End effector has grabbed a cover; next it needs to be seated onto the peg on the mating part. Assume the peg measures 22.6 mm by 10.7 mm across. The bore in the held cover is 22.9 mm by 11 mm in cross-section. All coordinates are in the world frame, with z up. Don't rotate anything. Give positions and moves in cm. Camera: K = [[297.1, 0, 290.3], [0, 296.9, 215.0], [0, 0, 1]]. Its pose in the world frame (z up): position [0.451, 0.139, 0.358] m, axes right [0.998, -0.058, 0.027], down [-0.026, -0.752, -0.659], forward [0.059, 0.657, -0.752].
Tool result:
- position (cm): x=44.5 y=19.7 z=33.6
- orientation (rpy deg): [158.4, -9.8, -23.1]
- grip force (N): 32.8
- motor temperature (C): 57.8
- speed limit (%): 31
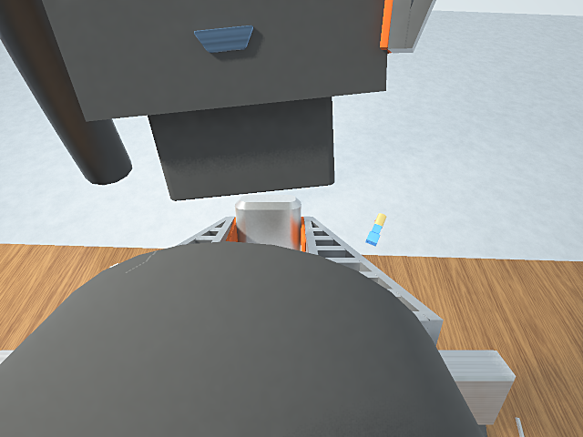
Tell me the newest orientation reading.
[158.4, -9.8, -23.1]
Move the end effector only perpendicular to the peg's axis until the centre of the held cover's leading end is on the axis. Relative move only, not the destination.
x=0.2 y=3.0 z=-1.4
